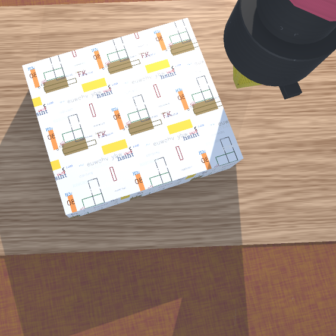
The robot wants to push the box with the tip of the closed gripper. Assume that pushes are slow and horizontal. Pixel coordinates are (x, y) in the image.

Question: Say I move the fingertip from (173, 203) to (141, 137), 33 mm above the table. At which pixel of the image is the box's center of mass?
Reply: (129, 118)

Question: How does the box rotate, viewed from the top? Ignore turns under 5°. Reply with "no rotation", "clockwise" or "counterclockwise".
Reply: no rotation
